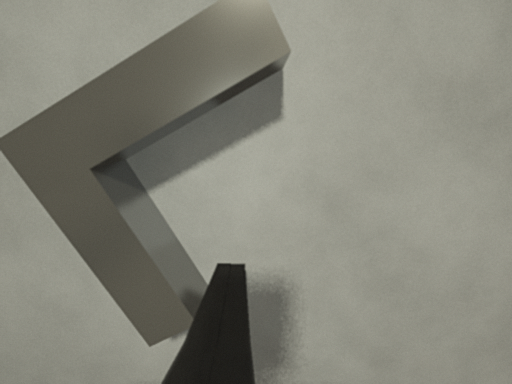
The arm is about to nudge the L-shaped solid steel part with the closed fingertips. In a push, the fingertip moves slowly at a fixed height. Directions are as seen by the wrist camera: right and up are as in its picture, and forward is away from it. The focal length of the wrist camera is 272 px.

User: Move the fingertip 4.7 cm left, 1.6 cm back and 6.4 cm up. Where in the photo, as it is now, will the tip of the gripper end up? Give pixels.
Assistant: (105, 114)

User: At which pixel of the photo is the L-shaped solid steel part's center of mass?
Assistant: (145, 167)

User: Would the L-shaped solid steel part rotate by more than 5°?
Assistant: No
